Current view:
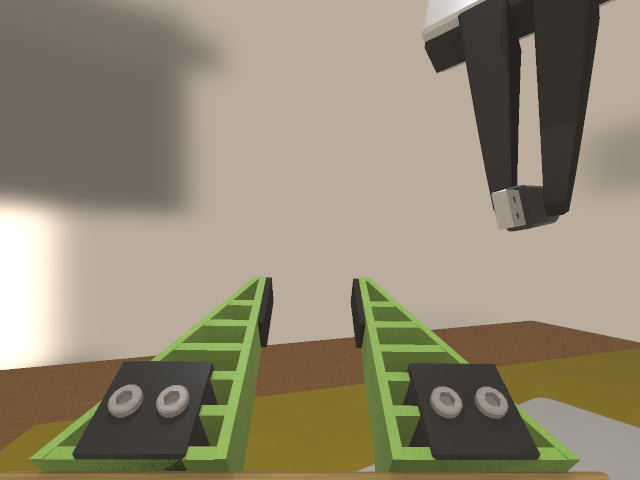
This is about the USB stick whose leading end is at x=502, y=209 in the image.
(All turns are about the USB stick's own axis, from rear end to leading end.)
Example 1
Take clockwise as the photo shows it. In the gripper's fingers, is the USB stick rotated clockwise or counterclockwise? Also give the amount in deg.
Counterclockwise, 5 deg
